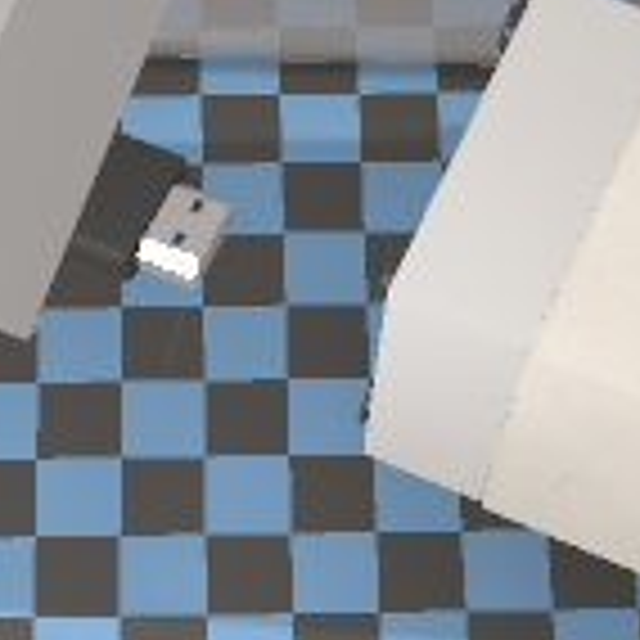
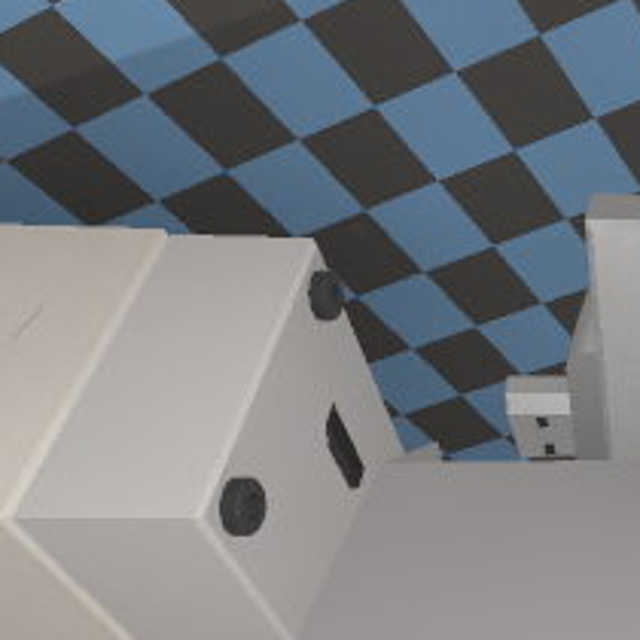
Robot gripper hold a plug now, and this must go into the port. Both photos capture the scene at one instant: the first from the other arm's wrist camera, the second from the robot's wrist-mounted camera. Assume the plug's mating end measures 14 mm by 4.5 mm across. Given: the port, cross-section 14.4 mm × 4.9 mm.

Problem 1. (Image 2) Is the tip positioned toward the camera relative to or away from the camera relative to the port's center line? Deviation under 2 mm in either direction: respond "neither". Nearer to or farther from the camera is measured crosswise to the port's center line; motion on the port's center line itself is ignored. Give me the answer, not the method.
Toward
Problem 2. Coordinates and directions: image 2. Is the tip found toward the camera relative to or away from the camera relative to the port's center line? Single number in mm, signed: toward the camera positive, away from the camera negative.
17.3
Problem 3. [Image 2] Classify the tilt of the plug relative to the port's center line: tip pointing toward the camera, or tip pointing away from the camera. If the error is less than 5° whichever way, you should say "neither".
neither
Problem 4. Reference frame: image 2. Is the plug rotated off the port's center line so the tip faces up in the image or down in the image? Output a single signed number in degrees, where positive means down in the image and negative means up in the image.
1
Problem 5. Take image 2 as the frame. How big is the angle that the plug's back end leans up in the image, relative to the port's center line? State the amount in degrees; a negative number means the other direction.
1
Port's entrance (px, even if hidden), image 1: (441, 253)
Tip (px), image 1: (215, 243)
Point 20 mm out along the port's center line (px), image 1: (315, 203)
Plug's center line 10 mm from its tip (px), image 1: (151, 218)
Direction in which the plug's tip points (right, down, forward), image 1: [0.91, 0.39, -0.14]
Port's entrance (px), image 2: (344, 452)
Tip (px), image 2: (514, 422)
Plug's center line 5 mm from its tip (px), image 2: (553, 421)
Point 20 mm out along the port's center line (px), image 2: (483, 454)
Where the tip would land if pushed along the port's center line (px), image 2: (291, 419)
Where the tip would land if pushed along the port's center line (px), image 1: (401, 318)
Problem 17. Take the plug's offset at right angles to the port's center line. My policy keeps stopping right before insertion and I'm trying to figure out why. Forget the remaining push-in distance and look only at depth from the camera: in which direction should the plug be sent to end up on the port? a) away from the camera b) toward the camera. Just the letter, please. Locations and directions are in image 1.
a
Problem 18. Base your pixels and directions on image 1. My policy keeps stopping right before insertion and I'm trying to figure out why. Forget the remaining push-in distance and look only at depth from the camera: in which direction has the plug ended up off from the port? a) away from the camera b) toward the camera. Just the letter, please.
b
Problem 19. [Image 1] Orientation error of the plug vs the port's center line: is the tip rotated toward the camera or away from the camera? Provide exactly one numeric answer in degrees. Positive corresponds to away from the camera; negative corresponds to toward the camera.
-1
